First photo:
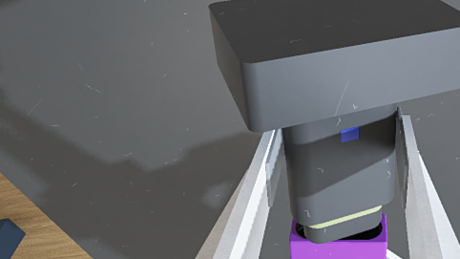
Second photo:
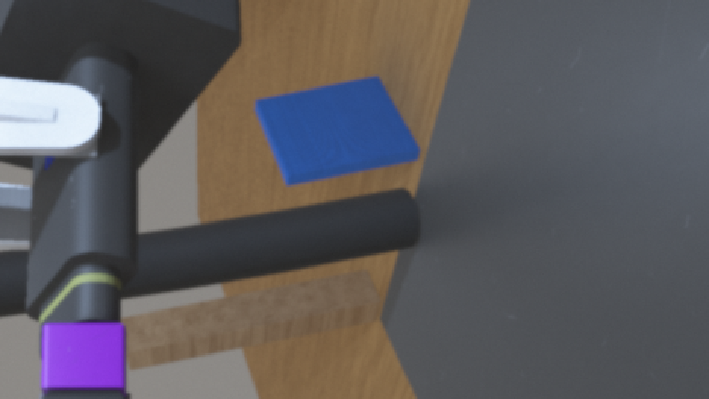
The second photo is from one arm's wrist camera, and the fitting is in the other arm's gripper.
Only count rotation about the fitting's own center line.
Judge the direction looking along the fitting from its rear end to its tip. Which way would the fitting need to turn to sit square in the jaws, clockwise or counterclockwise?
Clockwise
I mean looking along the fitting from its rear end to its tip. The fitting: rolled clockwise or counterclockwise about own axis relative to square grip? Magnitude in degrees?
Counterclockwise, 24°
